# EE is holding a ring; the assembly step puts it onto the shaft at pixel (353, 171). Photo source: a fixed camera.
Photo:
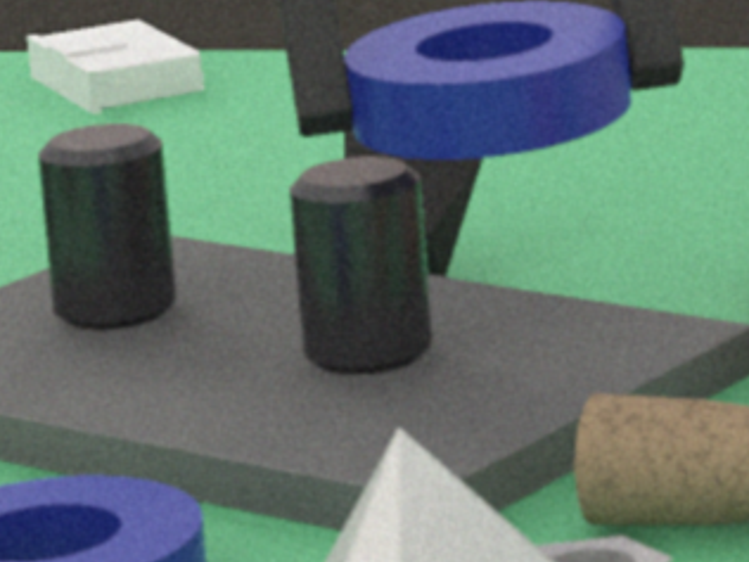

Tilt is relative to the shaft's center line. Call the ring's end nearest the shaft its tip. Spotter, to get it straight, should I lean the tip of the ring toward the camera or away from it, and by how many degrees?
Toward the camera, 2°
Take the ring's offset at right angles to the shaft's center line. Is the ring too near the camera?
No
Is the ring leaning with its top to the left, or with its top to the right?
Top to the left
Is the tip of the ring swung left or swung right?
It's swung right.
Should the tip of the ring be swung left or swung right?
It should be swung left.
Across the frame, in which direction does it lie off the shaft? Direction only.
right
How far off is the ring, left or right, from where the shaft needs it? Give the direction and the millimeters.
22.3 mm right
